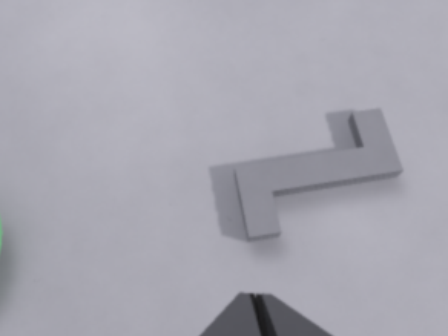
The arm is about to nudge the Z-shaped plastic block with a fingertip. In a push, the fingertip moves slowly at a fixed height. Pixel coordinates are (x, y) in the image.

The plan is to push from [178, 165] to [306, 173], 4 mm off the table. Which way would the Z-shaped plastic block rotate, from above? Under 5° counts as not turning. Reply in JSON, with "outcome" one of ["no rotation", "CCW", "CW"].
{"outcome": "no rotation"}
